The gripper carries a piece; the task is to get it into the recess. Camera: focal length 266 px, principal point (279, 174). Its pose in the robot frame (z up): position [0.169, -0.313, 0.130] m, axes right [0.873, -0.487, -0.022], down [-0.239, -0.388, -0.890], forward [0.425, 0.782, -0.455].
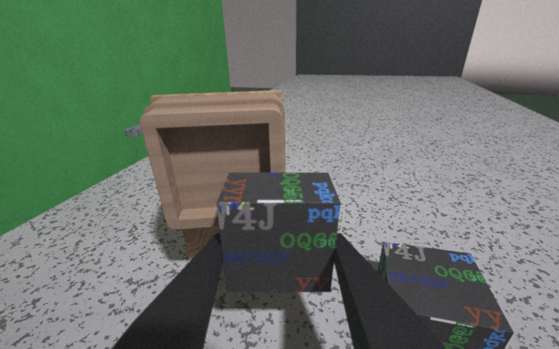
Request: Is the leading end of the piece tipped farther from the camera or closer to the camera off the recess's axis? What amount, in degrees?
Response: farther, 2°

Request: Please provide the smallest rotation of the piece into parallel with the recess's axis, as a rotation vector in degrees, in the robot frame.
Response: [2, -1, 5]

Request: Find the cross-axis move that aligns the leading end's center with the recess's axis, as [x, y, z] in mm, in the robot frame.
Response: [-23.9, 10.8, 19.0]

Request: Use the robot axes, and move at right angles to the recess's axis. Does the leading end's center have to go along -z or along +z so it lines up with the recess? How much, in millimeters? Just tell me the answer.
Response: +z, 19 mm

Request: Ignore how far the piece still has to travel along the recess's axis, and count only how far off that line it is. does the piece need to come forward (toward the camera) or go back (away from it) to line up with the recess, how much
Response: forward, 16 mm

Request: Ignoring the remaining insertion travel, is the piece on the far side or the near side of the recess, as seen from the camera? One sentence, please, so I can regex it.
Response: It is on the far side.

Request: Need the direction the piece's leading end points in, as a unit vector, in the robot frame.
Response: [0.49, 0.87, -0.04]
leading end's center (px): (278, 214)
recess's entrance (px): (219, 175)
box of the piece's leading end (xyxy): [229, 172, 328, 250]
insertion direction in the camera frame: [-0.09, -0.45, 0.89]
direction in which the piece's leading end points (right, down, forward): [0.00, -0.41, 0.91]
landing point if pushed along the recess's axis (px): (277, 205)
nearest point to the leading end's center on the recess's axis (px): (218, 182)
